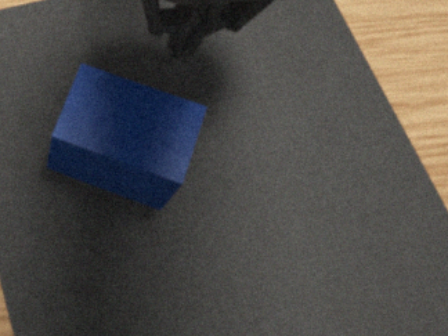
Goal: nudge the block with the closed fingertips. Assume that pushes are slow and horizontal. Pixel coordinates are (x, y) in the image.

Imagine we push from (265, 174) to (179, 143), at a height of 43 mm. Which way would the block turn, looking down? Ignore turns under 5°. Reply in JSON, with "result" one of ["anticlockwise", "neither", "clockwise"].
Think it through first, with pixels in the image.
In the image, it goes mostly left.
The center of mass is at (122, 139). Projected to the push's height, it's at (127, 126).
The push's line passes through the center of mass.
Pushing left, through the center of mass, slides it with almost no turn.
Answer: {"result": "neither"}
